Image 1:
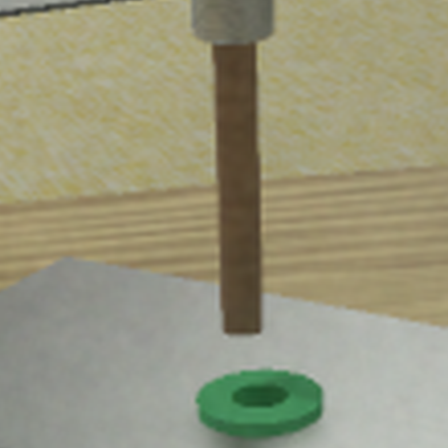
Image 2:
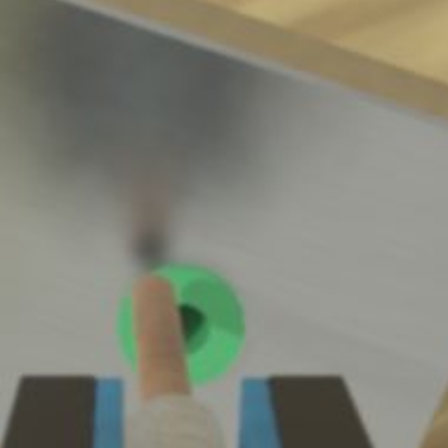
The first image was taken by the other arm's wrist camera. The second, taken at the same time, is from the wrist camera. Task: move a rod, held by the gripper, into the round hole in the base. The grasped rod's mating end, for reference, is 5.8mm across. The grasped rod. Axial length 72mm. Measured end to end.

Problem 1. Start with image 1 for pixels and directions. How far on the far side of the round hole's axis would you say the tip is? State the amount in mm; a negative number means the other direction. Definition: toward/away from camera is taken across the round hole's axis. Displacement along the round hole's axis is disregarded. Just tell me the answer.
+8.4
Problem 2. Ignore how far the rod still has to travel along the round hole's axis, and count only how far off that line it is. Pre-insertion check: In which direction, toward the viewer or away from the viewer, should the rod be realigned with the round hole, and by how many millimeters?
Toward the viewer, 8.4 mm
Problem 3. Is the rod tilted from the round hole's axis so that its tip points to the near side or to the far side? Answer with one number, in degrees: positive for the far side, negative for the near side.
0
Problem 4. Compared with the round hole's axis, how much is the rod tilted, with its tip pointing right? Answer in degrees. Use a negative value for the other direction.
-1
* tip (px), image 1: [242, 328]
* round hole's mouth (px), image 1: [260, 395]
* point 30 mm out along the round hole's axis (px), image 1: [250, 182]
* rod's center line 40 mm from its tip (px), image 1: [234, 43]
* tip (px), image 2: [153, 294]
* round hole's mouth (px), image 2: [181, 330]
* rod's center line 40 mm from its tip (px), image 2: [170, 435]
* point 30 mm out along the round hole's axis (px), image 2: [192, 430]
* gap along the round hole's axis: 6.3 mm
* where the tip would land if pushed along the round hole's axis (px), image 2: [152, 277]
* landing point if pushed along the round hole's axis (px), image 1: [244, 370]
